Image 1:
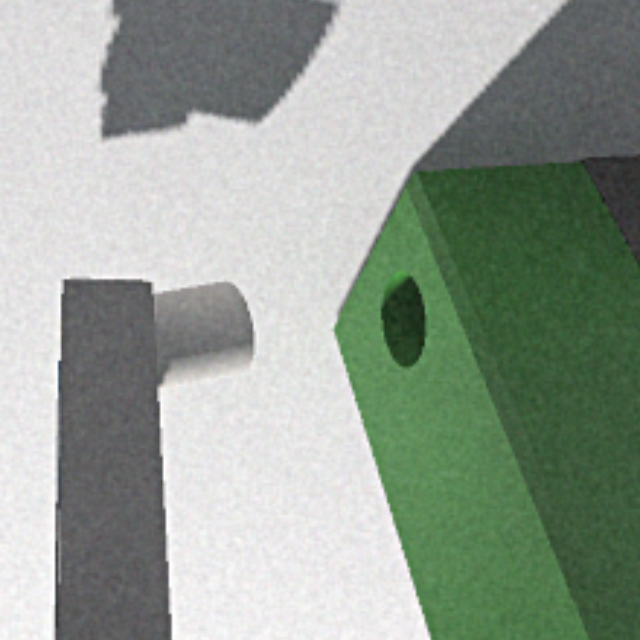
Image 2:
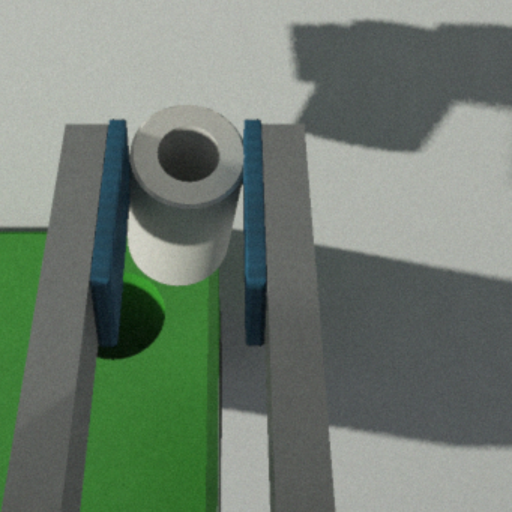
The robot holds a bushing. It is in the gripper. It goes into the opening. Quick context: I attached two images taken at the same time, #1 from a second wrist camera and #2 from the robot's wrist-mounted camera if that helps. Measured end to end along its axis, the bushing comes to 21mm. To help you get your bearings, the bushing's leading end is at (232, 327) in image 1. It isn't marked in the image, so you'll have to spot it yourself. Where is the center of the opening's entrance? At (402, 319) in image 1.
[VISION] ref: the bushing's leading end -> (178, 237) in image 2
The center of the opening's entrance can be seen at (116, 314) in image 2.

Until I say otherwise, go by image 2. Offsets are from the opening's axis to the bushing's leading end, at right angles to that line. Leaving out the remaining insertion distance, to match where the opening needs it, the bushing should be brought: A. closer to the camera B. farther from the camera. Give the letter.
B
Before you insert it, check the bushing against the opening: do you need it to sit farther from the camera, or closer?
Farther
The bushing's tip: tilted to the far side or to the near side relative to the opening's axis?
Far side
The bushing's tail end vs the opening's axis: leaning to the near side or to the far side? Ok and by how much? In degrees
10.8° to the near side
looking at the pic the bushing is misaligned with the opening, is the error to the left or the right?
to the right
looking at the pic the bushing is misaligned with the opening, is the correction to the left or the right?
to the left
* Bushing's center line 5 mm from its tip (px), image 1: (195, 334)
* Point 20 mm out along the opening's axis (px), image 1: (265, 329)
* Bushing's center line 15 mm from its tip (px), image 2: (185, 181)
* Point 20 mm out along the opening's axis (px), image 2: (104, 235)
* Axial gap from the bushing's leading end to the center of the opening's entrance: 27.7 mm
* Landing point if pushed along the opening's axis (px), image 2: (185, 350)
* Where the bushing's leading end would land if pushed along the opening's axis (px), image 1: (441, 312)
